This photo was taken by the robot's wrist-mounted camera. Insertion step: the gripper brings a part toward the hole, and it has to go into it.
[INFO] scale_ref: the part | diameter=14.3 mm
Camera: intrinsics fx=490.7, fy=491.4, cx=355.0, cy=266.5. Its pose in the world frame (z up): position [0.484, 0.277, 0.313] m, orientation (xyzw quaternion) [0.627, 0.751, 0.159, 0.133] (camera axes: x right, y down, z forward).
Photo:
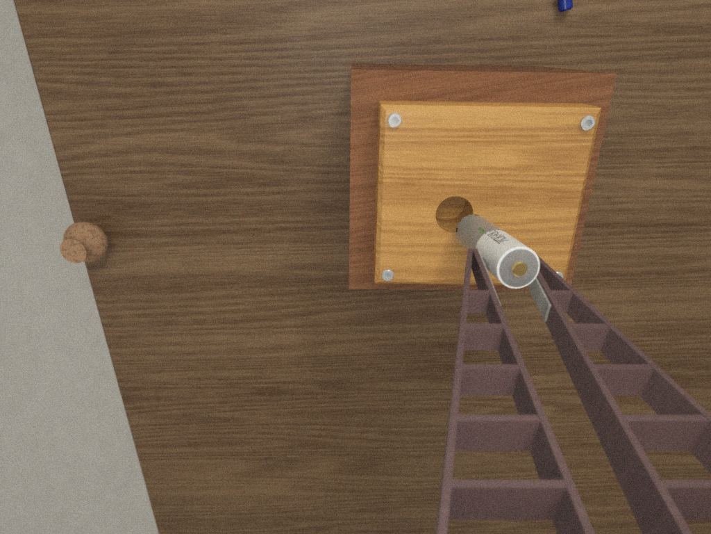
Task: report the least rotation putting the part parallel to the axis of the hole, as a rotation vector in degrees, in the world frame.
[3, 6, 0]

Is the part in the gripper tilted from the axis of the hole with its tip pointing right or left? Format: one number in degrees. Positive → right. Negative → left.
-4

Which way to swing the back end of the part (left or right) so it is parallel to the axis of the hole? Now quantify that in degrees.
4 degrees left

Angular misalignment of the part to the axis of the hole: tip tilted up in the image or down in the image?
down

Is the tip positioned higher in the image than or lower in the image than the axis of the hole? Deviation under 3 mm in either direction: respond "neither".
lower

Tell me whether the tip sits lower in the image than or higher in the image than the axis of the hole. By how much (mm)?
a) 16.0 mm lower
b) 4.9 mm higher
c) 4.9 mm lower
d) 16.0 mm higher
c

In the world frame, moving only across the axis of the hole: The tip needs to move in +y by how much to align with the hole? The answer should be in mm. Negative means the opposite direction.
-7.3
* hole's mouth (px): [454, 214]
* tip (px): [472, 230]
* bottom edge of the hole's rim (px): [452, 232]
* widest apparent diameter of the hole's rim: 38 px
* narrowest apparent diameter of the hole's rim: 35 px
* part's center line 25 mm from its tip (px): [492, 247]
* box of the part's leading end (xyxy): [455, 214, 488, 247]
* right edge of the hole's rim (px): [473, 214]
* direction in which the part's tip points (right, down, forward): [-0.08, -0.31, 0.95]
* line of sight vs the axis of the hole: 21 degrees
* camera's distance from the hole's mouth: 21.5 cm
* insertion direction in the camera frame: [0.00, -0.41, 0.91]
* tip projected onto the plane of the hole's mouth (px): [468, 225]
